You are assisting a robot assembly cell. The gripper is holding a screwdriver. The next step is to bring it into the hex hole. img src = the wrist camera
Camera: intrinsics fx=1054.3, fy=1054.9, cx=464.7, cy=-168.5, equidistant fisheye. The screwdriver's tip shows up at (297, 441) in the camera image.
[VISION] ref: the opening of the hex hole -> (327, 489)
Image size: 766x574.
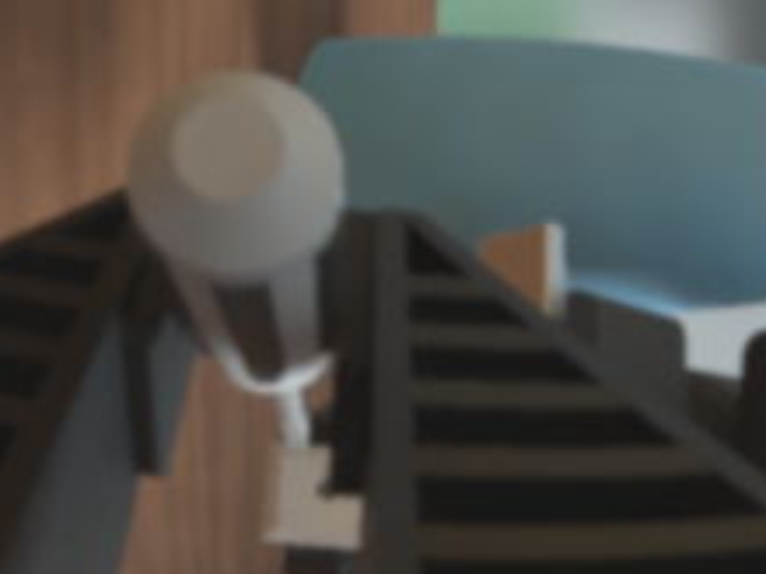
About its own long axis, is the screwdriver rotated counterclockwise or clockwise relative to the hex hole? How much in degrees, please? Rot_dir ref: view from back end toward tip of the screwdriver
Can't tell exactly from this view: somewhere between 21.0 degrees clockwise and 16.0 degrees counterclockwise. I'd look again from closer, or from another side.
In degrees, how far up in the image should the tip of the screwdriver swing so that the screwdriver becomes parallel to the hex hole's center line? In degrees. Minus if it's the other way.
+1.1
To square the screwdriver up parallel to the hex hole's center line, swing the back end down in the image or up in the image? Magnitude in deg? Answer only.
down, 1.1 degrees
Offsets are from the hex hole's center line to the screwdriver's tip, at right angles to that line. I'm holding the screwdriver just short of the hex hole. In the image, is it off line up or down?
up
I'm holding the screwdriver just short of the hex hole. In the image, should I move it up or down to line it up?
down
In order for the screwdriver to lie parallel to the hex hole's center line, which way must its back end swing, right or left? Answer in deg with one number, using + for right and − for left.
+1.0
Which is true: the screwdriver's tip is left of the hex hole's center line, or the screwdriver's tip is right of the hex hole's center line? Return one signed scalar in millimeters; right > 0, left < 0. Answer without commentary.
-4.7
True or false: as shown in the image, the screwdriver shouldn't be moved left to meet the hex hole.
True
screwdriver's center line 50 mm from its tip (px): (284, 391)
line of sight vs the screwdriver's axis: 6.6 degrees
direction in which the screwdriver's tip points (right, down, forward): [-0.12, 0.64, 0.76]
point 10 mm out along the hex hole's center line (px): (328, 485)
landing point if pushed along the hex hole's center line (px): (298, 442)
